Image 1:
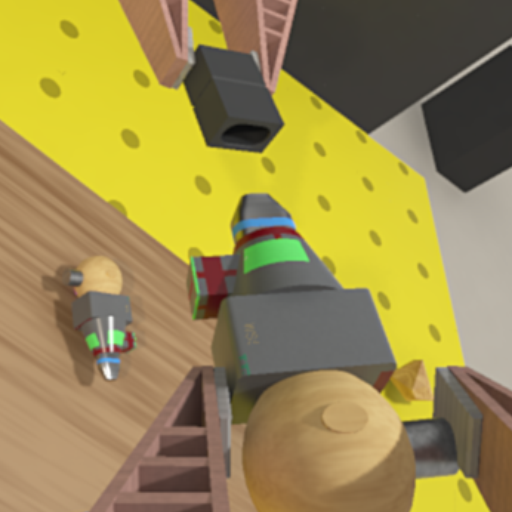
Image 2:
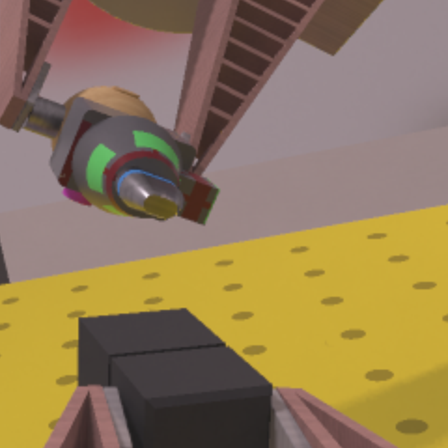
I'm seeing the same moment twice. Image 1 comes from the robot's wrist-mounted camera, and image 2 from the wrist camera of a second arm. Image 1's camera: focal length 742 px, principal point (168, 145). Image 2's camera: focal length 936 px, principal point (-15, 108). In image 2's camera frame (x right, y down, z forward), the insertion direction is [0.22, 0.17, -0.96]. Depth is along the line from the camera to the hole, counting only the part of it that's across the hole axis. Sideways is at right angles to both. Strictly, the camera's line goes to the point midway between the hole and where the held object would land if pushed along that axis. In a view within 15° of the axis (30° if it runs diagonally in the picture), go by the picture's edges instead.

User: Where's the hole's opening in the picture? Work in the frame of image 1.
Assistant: (246, 135)

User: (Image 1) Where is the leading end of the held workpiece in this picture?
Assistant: (254, 198)

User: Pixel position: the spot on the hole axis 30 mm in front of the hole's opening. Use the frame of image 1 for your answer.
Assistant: (293, 248)

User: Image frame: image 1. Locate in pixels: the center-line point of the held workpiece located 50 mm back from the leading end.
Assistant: (331, 479)

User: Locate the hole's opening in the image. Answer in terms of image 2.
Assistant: (131, 348)

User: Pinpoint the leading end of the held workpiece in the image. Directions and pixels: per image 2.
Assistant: (160, 206)

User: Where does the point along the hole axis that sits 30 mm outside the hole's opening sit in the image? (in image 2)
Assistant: (65, 273)

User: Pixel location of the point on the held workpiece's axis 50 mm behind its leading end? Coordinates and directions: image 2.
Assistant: (102, 136)

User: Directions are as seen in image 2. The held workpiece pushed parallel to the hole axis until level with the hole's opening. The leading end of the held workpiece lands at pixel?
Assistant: (240, 260)

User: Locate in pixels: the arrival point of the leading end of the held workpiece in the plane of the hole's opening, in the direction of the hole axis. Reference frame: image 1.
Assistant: (211, 91)

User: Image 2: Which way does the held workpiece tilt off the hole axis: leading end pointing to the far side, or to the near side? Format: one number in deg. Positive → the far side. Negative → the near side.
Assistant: -5

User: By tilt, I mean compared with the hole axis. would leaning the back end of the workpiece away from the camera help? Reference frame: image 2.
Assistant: no

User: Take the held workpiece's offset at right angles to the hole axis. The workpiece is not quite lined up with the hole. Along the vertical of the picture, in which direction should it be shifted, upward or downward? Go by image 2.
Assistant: Downward

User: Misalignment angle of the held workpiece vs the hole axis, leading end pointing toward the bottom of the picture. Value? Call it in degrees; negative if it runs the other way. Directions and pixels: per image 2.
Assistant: 7

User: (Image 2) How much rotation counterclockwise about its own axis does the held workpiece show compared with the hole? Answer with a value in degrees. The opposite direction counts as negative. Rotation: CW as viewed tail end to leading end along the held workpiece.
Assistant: 21

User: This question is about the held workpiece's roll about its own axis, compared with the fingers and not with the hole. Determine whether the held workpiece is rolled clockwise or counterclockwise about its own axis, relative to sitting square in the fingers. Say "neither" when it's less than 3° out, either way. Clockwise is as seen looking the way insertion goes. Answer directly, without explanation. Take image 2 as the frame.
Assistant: clockwise

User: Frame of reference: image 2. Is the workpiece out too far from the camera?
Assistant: Yes

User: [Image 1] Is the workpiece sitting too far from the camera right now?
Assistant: No

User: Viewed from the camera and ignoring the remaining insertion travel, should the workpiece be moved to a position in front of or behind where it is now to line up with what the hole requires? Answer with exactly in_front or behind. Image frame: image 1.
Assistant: behind
